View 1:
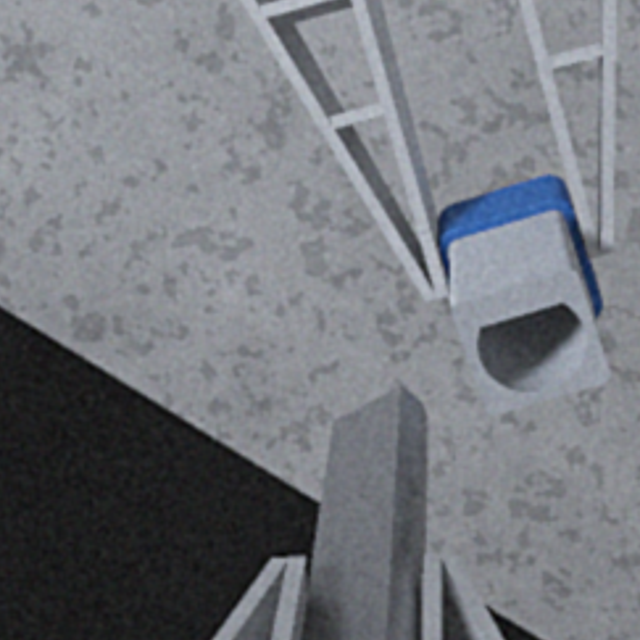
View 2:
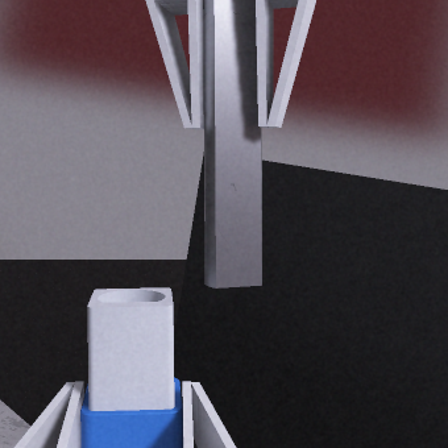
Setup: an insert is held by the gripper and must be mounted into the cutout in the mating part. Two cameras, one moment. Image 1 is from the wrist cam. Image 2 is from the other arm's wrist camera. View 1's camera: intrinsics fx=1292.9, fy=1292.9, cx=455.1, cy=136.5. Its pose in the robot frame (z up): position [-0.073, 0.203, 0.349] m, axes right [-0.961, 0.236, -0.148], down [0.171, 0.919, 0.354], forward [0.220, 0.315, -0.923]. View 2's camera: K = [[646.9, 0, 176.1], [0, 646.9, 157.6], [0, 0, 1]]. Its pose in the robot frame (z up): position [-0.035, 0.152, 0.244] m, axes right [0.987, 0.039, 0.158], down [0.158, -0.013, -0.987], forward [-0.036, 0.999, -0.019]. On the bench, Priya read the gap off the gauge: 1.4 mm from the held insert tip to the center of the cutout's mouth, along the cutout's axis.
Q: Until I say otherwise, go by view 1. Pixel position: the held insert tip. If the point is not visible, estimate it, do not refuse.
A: (380, 424)
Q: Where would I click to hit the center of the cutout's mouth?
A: (531, 344)
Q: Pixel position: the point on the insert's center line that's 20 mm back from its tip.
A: (372, 524)
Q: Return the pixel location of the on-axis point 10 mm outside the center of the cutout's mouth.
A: (538, 386)
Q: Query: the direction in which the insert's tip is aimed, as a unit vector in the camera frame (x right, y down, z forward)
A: [-0.01, -0.32, 0.95]
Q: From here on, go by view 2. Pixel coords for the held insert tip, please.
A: (233, 283)
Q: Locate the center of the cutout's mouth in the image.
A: (131, 297)
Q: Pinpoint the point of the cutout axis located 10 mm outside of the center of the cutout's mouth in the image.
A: (131, 245)
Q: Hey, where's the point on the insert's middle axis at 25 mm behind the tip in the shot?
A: (232, 159)
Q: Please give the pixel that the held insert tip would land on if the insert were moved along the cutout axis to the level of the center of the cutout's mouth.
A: (233, 290)
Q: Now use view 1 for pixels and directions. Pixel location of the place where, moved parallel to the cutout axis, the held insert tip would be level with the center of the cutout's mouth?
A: (381, 418)
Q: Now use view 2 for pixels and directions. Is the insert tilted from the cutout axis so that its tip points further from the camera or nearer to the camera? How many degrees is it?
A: 0 deg
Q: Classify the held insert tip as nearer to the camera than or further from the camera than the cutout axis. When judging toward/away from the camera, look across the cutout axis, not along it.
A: further
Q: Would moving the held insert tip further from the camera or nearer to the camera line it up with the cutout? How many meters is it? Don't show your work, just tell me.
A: nearer, 0.0047 m
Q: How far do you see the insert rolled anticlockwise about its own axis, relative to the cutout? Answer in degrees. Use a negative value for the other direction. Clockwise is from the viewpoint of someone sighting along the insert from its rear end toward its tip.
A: 12
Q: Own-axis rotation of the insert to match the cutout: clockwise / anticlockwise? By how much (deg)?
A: clockwise, 12 deg
